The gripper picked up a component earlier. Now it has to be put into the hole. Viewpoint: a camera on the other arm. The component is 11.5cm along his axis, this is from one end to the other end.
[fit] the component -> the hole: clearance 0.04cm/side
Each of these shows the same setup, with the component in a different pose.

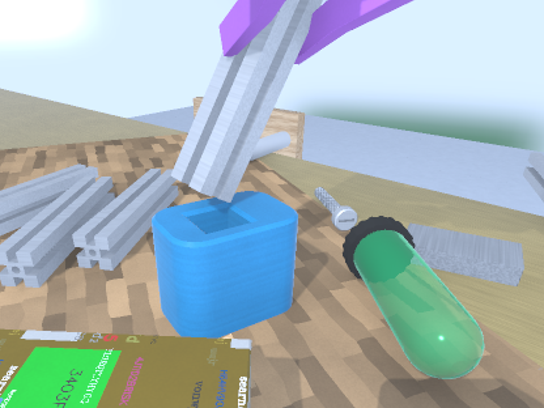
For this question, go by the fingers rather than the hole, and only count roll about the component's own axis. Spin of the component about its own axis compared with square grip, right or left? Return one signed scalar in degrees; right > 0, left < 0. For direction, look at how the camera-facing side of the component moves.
14
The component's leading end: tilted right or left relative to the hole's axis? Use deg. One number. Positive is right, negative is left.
-26
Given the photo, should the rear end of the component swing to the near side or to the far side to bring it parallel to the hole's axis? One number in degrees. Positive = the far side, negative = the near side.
-15
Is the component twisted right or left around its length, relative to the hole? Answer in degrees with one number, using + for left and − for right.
-14
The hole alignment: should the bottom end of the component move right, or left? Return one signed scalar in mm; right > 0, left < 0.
7.1
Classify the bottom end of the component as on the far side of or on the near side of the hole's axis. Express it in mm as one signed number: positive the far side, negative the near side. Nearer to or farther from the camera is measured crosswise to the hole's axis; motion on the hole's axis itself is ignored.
12.0
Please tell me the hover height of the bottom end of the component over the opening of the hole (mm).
7.8 mm

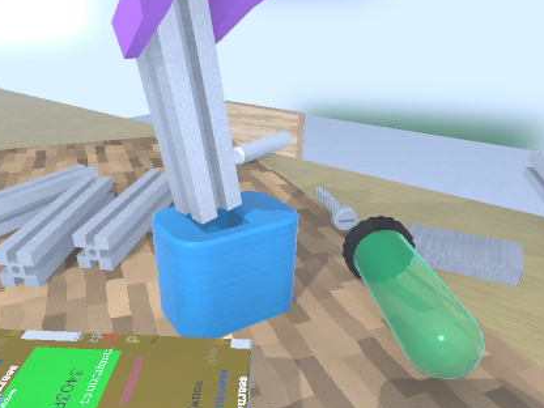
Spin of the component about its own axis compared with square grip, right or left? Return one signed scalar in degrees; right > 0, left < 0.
0
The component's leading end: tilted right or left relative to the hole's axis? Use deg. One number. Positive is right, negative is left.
9
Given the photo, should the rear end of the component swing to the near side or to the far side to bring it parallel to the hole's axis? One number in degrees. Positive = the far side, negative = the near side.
5
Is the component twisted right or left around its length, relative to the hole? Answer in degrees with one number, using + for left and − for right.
-8
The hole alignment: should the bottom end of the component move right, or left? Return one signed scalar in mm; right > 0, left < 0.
4.0
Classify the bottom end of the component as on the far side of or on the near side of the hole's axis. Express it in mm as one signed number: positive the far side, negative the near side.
0.4
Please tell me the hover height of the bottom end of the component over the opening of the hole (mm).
4.5 mm

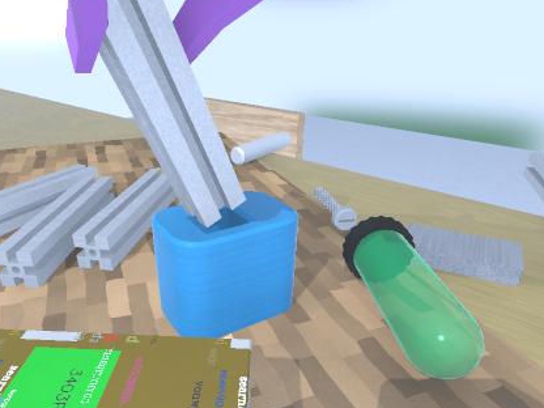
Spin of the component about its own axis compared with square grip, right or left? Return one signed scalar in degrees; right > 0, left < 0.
0
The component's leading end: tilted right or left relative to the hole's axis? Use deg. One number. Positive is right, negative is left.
20
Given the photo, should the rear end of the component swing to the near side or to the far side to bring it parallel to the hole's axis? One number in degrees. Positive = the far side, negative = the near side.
12
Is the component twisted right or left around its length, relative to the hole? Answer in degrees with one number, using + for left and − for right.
-1
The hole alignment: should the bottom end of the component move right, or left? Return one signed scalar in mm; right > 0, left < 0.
1.4
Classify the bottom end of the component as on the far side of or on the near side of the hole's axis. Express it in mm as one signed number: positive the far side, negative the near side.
1.6
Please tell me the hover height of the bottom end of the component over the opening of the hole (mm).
4.5 mm

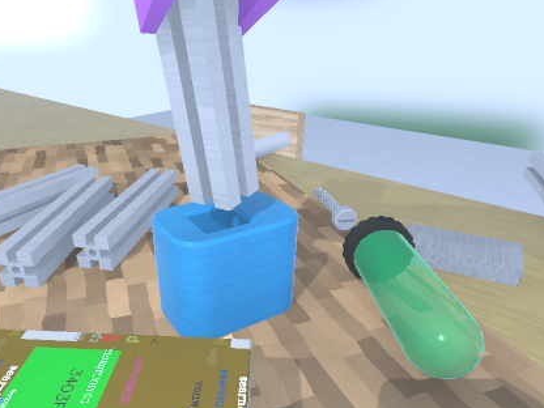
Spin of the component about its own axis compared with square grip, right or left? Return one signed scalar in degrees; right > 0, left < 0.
23
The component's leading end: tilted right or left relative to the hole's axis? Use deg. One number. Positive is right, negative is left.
7
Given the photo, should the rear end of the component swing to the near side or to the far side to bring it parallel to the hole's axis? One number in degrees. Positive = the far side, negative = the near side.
5
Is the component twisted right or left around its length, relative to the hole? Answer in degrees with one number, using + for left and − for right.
-23
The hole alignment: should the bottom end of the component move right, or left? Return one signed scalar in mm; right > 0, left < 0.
-2.9
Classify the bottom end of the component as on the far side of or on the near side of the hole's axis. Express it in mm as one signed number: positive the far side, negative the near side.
-0.9
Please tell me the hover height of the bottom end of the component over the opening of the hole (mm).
9.8 mm

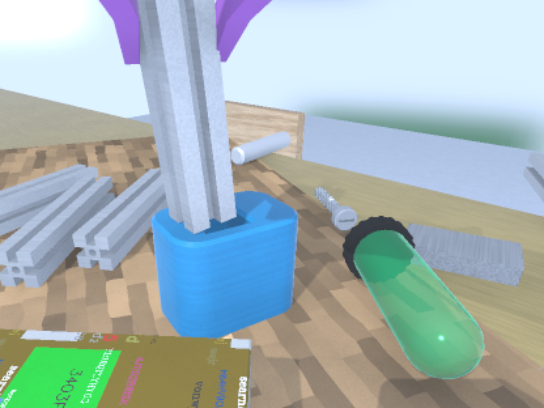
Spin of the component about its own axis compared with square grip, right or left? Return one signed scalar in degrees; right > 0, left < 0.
21
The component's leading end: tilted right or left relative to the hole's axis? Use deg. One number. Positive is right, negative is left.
5
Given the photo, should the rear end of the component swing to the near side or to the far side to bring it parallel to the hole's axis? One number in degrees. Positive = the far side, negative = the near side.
3
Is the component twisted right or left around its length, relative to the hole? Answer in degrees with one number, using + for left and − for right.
-5
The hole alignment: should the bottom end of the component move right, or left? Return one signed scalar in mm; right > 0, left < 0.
6.5
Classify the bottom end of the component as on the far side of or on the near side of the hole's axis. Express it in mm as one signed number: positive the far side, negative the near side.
-3.1
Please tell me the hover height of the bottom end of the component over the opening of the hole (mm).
1.6 mm

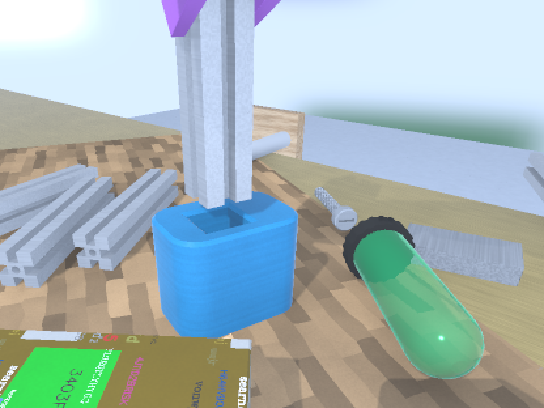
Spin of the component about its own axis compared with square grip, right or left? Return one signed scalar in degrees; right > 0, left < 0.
0
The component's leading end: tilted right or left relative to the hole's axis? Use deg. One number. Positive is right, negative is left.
0
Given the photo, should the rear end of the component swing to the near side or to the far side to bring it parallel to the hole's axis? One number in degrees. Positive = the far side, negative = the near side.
0
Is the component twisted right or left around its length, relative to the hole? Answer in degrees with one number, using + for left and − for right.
0
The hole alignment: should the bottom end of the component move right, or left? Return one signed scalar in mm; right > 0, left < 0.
0.0
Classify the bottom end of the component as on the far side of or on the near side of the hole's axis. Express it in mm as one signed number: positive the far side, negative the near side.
0.0
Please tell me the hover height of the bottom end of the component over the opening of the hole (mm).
9.3 mm

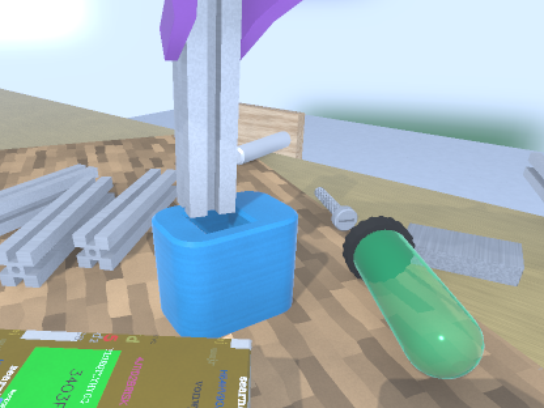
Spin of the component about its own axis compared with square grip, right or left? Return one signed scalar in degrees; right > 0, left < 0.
0
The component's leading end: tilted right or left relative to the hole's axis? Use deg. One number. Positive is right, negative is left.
-2
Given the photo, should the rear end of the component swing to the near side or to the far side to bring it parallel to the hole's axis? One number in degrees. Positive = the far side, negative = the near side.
-1
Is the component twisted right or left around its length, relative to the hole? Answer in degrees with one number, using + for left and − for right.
8
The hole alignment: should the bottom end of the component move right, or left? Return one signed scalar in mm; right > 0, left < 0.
5.4
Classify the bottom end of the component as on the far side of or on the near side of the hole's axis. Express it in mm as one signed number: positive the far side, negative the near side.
9.7
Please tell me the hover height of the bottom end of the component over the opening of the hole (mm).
0.6 mm

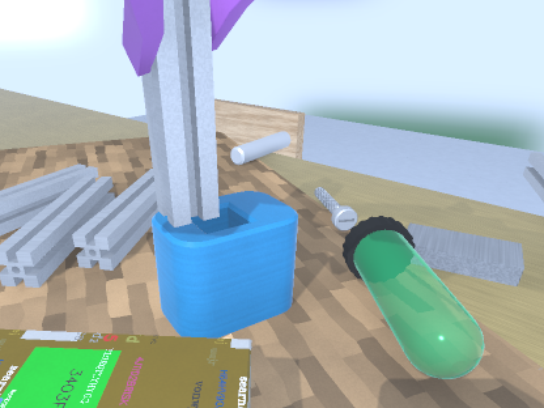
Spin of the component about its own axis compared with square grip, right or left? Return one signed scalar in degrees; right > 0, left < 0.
-3
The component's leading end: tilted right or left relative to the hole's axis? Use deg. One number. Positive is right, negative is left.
1
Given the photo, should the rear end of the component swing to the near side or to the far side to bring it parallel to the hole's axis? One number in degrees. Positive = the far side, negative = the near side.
0
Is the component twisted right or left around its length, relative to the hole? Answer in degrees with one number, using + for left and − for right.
3
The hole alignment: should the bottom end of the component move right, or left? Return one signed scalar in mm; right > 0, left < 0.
12.7
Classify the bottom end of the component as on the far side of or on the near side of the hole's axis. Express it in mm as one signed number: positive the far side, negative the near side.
3.9
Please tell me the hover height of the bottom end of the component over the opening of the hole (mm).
0.3 mm
